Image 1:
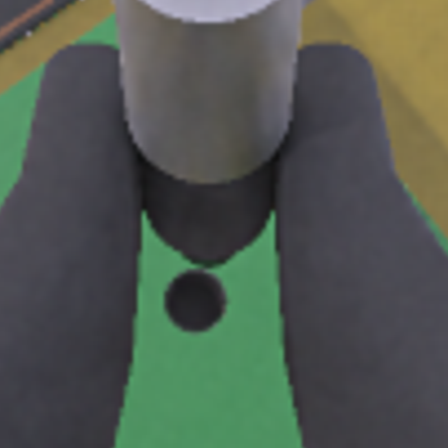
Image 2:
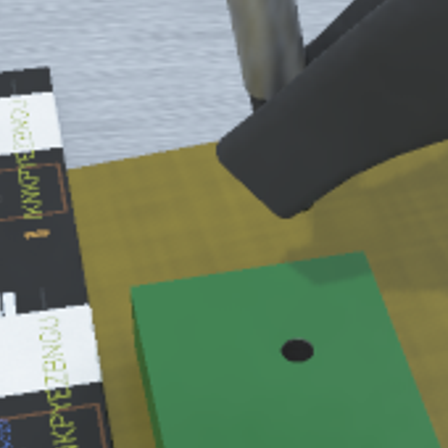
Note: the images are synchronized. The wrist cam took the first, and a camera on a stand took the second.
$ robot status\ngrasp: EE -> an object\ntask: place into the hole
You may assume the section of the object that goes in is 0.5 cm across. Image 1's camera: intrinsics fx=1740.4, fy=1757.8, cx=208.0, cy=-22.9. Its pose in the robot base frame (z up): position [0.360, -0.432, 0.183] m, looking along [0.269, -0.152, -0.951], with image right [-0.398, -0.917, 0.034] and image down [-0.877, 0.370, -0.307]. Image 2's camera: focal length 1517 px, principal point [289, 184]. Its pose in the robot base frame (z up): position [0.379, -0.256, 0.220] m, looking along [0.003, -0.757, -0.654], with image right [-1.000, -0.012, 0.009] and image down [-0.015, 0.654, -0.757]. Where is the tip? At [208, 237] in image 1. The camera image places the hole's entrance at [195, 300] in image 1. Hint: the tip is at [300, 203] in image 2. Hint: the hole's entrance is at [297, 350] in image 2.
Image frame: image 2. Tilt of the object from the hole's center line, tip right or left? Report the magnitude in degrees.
right, 9°
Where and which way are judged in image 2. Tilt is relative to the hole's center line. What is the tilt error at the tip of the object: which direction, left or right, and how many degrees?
Right, 9°
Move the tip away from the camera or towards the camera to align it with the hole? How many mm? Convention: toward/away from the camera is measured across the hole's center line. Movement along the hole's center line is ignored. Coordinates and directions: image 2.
0.0 mm
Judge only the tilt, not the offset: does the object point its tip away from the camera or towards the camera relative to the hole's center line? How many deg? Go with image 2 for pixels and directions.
towards, 2°
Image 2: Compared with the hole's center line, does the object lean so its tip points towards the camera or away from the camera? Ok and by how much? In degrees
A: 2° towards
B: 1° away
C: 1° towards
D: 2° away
A
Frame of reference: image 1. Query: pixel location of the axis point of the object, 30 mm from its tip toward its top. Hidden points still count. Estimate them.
[208, 73]
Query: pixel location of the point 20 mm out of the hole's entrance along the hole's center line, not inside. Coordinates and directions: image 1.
[201, 268]
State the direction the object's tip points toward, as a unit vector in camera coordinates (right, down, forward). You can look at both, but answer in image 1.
[0.00, 0.45, 0.89]
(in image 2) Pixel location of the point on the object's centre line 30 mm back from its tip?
[271, 55]
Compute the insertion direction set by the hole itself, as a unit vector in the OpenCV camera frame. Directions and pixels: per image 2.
[-0.01, 0.76, 0.65]
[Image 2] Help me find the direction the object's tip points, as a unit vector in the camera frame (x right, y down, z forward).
[0.15, 0.77, 0.62]
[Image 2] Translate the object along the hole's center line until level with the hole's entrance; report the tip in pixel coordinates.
[297, 350]
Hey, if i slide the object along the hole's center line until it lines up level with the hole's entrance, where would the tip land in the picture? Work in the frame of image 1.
[195, 300]
